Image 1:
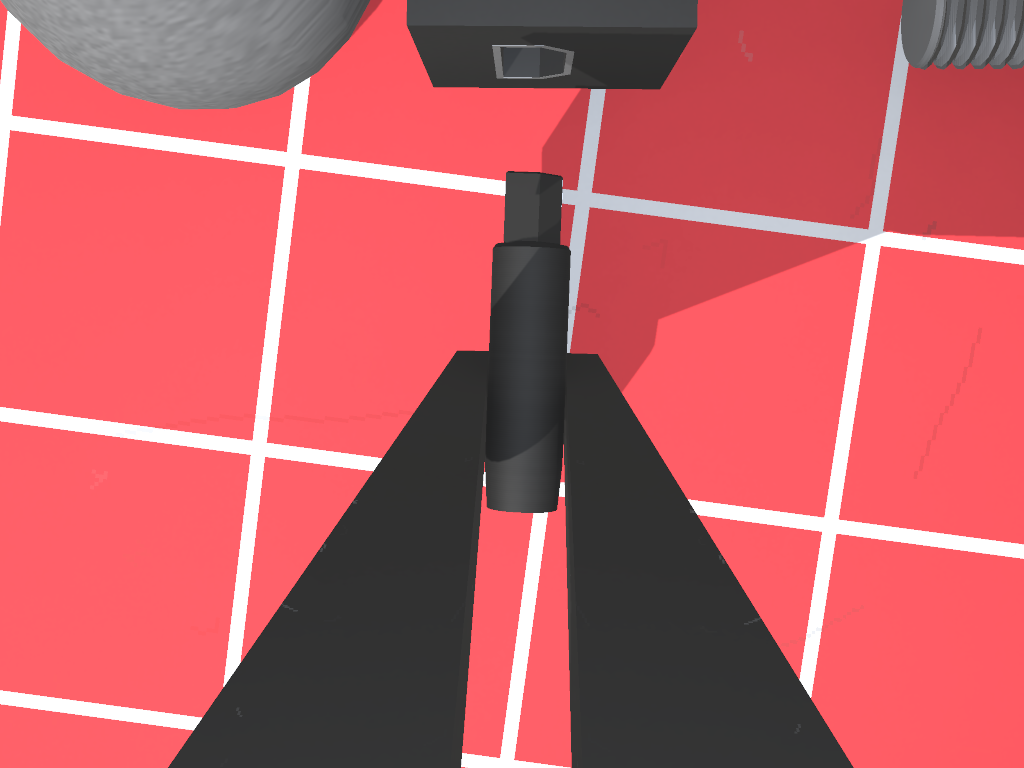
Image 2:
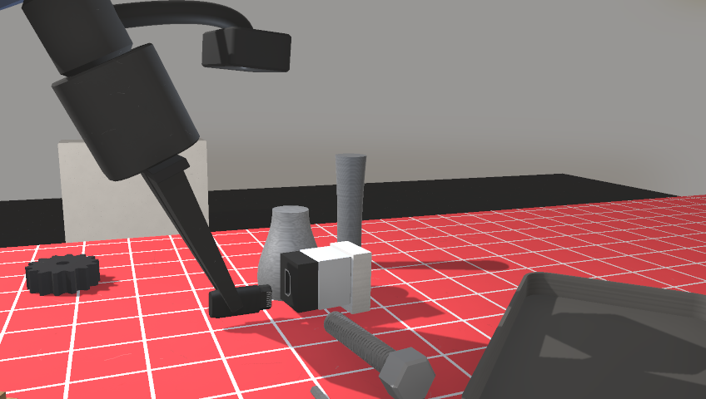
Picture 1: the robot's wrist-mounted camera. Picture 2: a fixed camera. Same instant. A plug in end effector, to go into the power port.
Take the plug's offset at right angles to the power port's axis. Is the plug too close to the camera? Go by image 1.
No.

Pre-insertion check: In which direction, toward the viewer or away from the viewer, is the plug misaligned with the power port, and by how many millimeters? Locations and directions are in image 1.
Away from the viewer, 8.4 mm

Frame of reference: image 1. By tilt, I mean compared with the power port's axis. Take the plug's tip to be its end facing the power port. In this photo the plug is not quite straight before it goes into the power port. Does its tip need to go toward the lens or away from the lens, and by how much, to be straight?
Toward the lens, 2°

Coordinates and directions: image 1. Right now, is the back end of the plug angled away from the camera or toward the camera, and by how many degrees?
Toward the camera, 2 degrees
